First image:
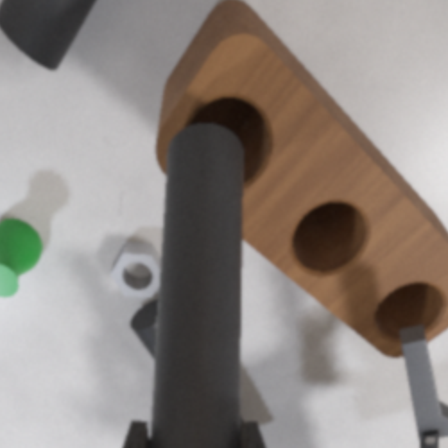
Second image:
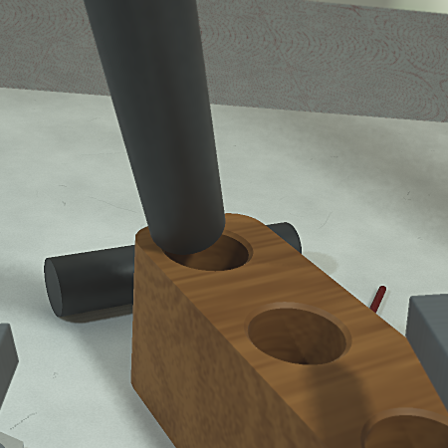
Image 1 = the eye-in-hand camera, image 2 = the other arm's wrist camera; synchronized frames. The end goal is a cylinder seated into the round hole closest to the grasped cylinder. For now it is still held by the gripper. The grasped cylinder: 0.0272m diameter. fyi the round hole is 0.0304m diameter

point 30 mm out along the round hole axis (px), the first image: (231, 179)
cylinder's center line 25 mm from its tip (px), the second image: (176, 172)
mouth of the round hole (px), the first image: (227, 146)

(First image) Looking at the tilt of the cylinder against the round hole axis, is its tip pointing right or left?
right

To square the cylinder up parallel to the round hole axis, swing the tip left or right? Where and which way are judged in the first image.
left
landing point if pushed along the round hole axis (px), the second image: (185, 242)
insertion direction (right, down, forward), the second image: [-0.09, 0.77, 0.63]
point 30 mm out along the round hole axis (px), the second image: (215, 165)
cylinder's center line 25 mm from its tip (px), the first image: (203, 216)

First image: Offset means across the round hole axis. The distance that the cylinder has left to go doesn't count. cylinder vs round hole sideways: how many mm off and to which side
8.1 mm, left

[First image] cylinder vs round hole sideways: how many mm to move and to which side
8.1 mm, right
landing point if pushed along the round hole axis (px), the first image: (205, 148)
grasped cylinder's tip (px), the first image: (205, 156)
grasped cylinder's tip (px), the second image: (187, 223)
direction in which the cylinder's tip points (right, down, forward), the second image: [0.12, 0.45, 0.89]

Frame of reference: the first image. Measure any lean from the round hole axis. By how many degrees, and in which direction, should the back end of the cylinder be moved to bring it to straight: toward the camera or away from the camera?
26°, toward the camera

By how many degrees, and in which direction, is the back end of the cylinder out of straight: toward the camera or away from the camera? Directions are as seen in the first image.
26°, away from the camera
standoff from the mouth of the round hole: 7.4 mm
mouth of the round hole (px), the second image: (207, 247)
